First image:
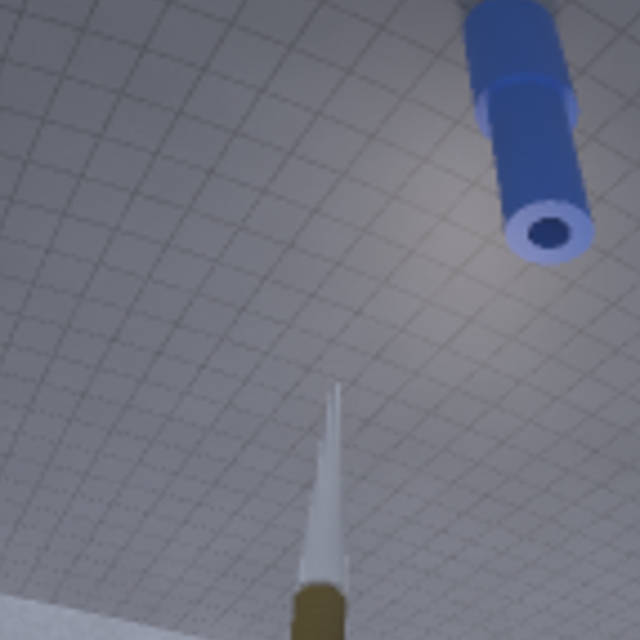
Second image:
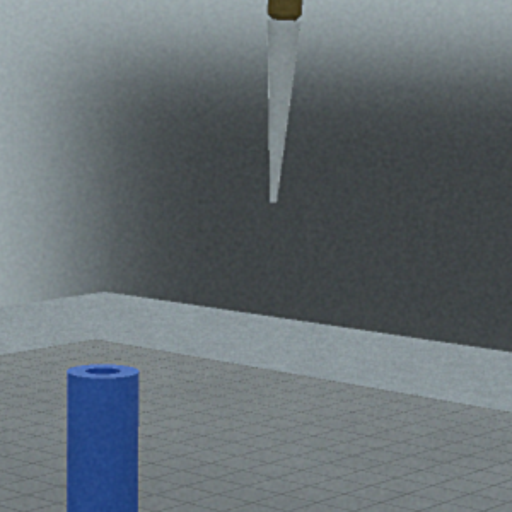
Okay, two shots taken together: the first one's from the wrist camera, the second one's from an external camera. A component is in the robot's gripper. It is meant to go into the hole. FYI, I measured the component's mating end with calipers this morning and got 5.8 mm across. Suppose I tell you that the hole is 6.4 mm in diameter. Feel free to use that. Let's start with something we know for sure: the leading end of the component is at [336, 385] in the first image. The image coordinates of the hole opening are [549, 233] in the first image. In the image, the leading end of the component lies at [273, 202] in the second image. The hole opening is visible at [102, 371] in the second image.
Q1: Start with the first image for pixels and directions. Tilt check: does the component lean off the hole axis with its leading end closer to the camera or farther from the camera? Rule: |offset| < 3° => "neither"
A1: neither
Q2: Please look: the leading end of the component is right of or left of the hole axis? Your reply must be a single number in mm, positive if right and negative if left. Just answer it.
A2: -30
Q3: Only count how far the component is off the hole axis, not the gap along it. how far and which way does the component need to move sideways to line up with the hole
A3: 30 mm right
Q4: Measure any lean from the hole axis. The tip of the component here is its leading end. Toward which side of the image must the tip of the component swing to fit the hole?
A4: Left
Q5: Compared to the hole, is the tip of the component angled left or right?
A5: Right.
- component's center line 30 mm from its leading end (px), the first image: [321, 583]
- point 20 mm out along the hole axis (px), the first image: [565, 328]
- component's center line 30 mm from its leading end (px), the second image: [283, 27]
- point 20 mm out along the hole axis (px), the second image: [103, 260]
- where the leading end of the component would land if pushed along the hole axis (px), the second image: [270, 379]
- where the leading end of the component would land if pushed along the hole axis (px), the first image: [338, 229]
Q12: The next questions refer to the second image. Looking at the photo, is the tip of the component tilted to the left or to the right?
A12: To the left.
